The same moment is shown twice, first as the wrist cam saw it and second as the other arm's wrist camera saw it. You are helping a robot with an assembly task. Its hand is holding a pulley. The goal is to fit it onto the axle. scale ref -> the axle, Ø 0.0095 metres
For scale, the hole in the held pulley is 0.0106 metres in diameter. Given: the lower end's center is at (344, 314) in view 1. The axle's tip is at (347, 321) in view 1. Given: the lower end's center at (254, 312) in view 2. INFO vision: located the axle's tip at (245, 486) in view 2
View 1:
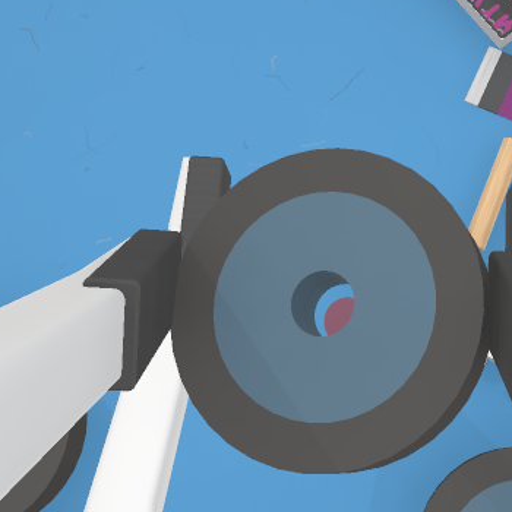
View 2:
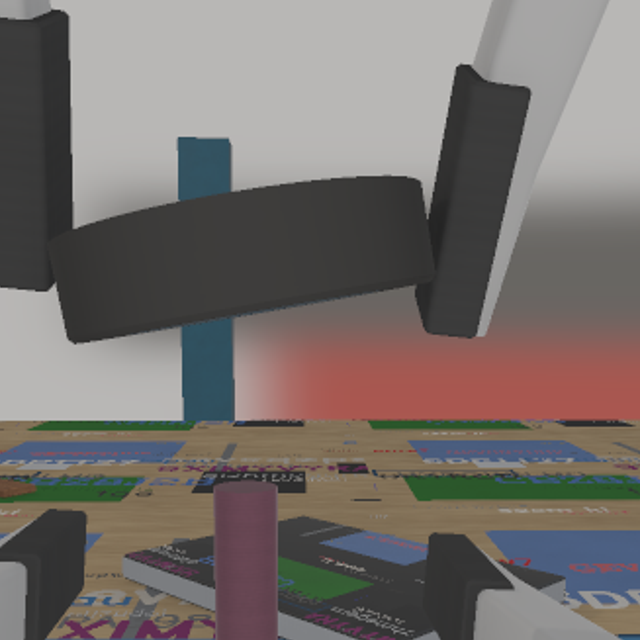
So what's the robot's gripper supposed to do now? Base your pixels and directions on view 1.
Swing the pulley's upper end 10.0° to the right, pivoting on its lower end. Shift the pulley 2 mm to the left and 2 mm toward the top of the picture. Then guide it straight on.
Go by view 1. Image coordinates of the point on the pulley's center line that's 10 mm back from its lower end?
(328, 306)
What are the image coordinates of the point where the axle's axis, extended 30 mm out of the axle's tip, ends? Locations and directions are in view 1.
(332, 299)
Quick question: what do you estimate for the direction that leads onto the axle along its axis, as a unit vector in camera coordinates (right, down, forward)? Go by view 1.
[0.02, 0.29, 0.96]
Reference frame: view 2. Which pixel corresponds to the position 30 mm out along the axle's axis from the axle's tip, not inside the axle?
(243, 281)
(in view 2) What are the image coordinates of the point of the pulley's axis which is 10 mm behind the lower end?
(241, 242)
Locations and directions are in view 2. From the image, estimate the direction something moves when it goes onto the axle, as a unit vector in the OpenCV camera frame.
[0.00, 0.99, 0.13]
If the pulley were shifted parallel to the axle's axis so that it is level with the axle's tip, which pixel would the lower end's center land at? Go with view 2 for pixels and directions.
(256, 488)
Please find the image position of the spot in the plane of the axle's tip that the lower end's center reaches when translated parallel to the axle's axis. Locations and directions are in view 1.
(355, 330)
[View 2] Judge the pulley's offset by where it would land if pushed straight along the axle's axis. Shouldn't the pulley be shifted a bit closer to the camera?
No
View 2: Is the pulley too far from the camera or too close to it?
Too close to the camera, by 2 mm.
